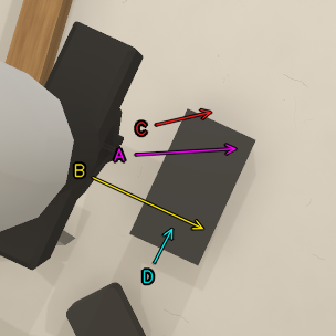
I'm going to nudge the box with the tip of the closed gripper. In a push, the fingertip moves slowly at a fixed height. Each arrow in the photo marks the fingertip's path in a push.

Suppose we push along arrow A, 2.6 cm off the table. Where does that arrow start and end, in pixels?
From (135, 154) to (235, 148)

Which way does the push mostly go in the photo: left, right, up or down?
right

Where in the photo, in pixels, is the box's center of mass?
(194, 183)

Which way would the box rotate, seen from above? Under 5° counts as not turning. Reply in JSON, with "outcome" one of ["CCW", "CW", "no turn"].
{"outcome": "CW"}
